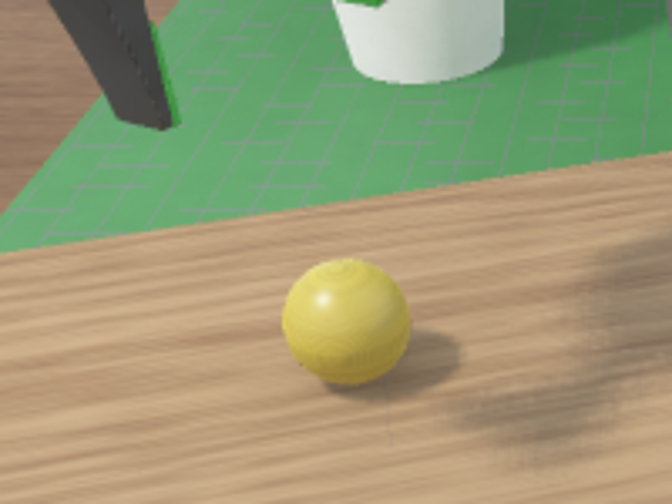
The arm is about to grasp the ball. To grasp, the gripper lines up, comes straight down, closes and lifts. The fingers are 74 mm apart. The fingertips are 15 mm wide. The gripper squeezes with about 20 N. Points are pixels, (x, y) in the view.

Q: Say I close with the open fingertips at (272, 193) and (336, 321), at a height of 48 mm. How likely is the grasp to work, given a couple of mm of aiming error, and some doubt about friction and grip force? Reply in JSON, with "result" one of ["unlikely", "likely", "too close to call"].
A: {"result": "unlikely"}
